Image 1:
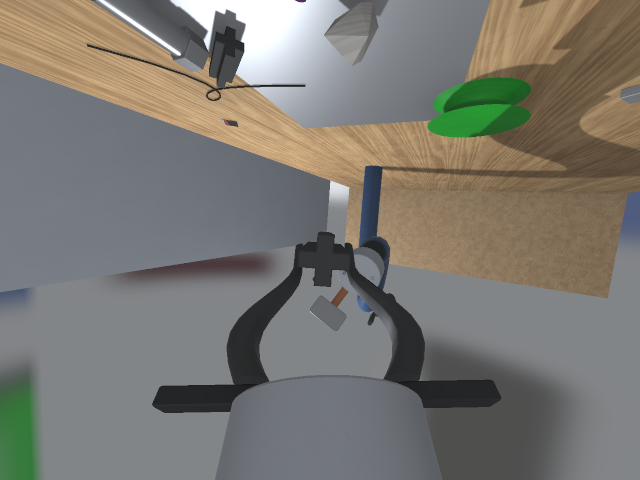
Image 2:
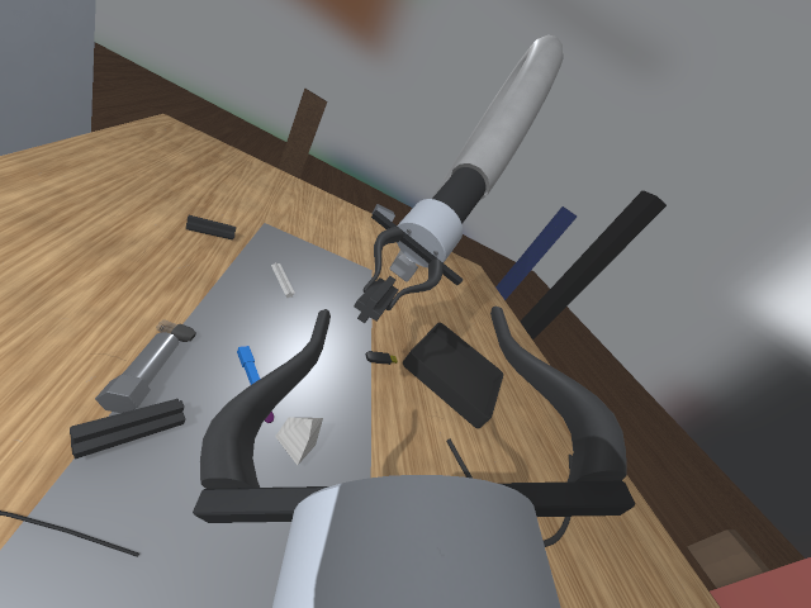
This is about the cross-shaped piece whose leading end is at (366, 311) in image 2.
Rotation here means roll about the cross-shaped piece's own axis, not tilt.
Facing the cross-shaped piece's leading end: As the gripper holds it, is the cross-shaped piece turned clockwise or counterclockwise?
counterclockwise

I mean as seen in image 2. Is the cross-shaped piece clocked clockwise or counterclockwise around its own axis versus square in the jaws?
counterclockwise

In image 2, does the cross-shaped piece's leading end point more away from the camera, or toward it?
toward
